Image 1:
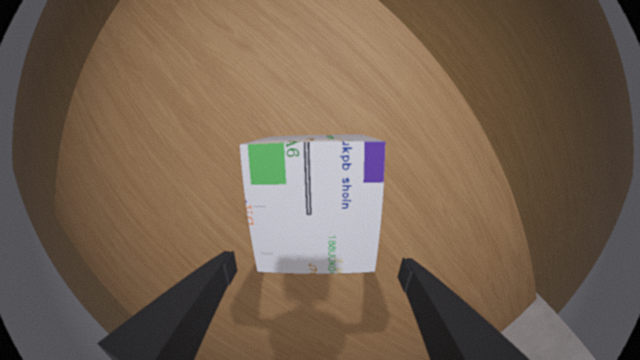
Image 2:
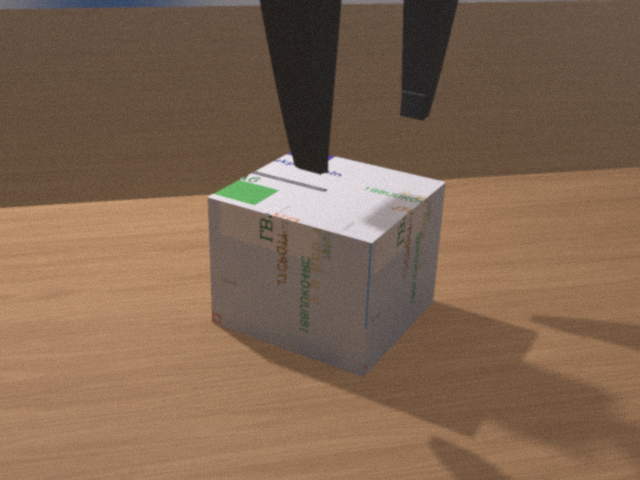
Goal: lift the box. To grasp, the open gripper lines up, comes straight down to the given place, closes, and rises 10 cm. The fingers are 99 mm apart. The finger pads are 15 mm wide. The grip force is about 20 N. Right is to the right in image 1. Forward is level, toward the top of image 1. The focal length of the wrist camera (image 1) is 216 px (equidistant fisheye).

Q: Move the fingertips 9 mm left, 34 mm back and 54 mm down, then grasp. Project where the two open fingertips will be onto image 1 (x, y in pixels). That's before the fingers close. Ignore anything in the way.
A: (254, 255) and (365, 261)

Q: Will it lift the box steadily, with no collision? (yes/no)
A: no

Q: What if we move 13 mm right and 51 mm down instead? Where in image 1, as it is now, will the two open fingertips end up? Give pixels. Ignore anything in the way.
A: (274, 225) and (396, 228)

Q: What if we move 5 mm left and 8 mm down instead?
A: (232, 253) and (387, 260)
